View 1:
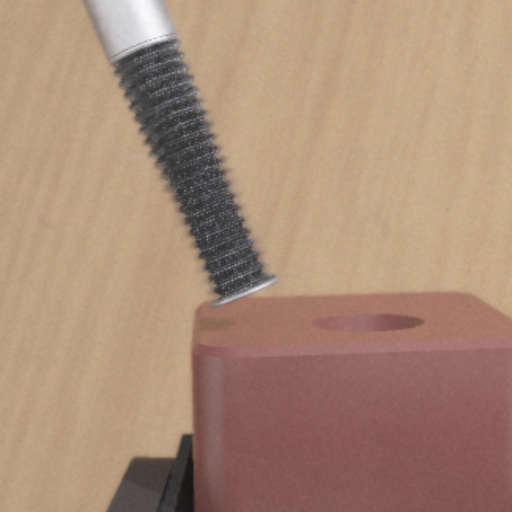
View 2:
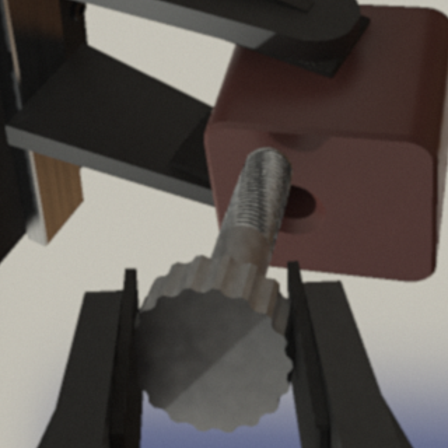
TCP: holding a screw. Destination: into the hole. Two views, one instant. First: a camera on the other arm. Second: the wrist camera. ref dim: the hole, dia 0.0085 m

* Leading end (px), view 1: [245, 295]
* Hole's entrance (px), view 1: [367, 322]
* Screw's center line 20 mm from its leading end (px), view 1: [170, 115]
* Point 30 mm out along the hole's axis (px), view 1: [362, 36]
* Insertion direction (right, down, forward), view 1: [0.02, 1.00, 0.07]
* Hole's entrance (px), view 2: [289, 209]
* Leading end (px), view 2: [268, 169]
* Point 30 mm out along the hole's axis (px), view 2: [253, 358]
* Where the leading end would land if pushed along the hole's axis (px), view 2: [273, 153]
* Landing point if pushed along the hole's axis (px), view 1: [246, 329]
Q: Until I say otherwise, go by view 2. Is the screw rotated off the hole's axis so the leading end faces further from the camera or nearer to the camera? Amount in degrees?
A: 21° further
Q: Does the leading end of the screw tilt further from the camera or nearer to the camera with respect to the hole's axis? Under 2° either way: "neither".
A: Further
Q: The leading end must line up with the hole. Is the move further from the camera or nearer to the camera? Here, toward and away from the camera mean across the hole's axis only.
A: Further
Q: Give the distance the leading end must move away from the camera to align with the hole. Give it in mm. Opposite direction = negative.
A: +12.0
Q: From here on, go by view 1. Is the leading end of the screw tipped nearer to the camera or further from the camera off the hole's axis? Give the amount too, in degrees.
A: 3° nearer
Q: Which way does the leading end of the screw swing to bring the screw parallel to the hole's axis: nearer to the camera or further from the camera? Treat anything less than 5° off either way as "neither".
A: neither
